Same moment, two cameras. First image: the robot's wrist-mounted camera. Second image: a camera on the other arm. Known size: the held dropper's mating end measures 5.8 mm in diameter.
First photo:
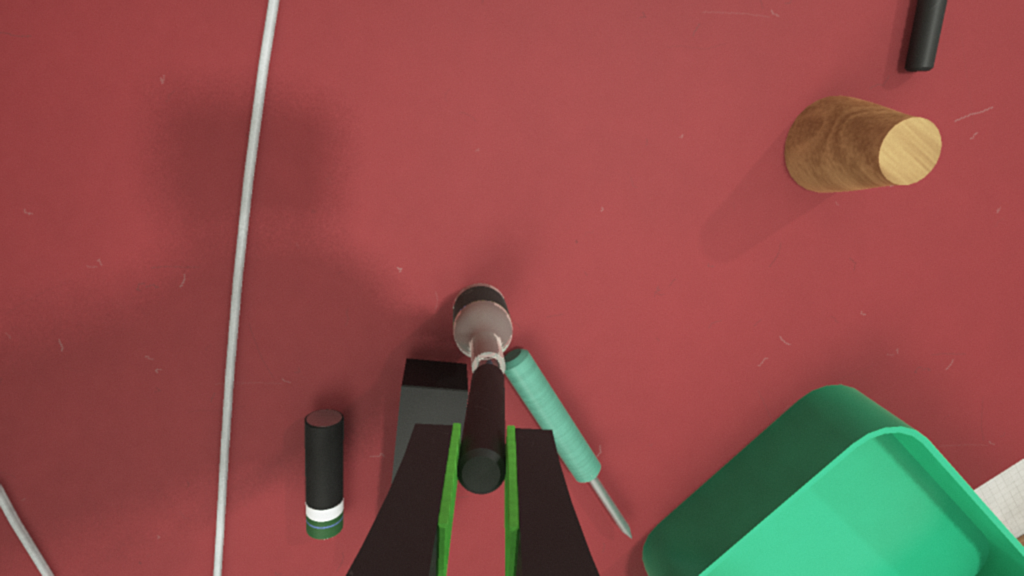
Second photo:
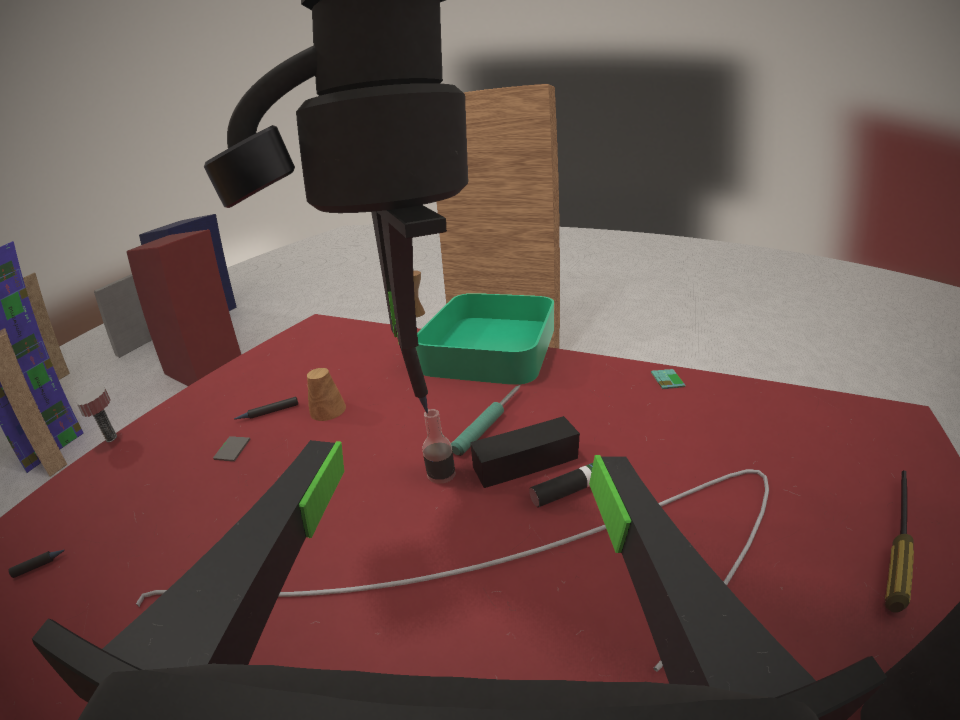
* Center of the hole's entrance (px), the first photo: (488, 367)
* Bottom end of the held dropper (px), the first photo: (489, 361)
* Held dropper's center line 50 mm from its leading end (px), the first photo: (484, 432)
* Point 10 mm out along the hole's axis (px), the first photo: (491, 383)
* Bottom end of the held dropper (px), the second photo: (427, 412)
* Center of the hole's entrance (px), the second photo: (431, 413)
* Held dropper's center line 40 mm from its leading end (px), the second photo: (412, 363)
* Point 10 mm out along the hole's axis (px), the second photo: (429, 400)
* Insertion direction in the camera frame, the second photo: [0.06, 0.89, 0.44]
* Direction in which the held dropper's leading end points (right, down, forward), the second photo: [0.14, 0.82, 0.56]
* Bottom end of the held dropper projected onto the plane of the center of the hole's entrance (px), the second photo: (427, 414)
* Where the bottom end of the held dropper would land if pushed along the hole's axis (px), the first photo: (489, 359)
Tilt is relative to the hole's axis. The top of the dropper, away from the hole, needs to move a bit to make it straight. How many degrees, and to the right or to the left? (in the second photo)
6° to the right
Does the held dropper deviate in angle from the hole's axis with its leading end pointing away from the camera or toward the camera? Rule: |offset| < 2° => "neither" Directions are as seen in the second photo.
Away
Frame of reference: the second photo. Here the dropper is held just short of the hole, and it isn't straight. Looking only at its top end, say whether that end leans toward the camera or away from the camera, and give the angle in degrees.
Toward the camera, 7°
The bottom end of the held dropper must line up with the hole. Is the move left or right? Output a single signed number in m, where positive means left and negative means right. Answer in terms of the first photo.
+0.0005
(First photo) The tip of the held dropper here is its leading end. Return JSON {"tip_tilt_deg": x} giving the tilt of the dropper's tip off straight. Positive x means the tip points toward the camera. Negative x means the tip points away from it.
{"tip_tilt_deg": -8}
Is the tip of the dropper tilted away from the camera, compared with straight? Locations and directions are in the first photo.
Yes
